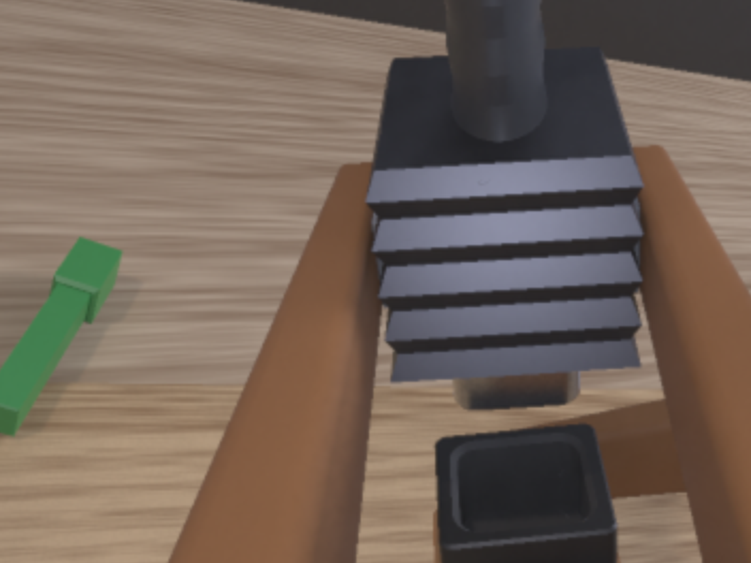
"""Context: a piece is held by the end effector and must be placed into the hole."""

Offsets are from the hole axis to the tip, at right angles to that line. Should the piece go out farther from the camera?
No

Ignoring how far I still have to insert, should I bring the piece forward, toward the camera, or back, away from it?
I should bring it forward.

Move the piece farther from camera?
No

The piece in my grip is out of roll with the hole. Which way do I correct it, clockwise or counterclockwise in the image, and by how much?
Counterclockwise, by 3°.

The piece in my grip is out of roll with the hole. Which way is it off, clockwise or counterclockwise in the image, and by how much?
Clockwise, by 3°.

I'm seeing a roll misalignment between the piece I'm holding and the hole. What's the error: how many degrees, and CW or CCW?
3° CW
